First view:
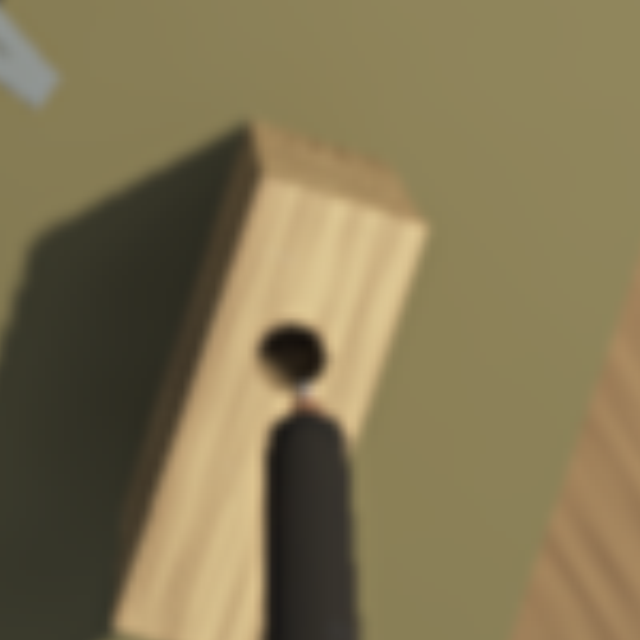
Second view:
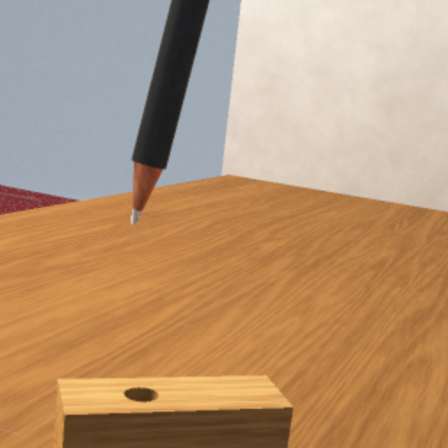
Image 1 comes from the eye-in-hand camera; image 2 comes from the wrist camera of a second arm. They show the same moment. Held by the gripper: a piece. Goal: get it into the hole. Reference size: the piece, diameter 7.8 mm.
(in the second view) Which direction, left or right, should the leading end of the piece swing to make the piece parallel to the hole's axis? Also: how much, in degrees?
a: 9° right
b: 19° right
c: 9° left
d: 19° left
a
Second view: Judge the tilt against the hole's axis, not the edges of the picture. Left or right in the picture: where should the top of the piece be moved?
Left
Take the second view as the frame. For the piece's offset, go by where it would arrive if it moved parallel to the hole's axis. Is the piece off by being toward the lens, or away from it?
Toward the lens, 3.7 mm.
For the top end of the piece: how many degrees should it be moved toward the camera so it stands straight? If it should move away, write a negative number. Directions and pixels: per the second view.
+3°
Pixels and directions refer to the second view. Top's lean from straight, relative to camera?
3° away from the camera.
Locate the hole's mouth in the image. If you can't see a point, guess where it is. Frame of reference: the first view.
x=291, y=357
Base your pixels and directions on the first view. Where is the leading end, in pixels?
x=305, y=389
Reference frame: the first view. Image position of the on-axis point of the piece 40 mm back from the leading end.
x=309, y=581
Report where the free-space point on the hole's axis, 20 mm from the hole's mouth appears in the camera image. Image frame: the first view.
x=300, y=400
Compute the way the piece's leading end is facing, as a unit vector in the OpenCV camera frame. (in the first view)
[-0.01, -0.25, 0.97]
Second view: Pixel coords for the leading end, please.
x=133, y=224
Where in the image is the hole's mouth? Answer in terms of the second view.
x=141, y=394
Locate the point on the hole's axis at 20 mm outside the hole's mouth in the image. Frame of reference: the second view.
x=148, y=315
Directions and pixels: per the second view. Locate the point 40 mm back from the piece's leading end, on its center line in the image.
x=179, y=45
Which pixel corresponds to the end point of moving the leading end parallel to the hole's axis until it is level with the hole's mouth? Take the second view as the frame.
x=118, y=399
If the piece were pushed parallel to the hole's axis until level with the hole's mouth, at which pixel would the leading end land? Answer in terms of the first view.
x=286, y=301
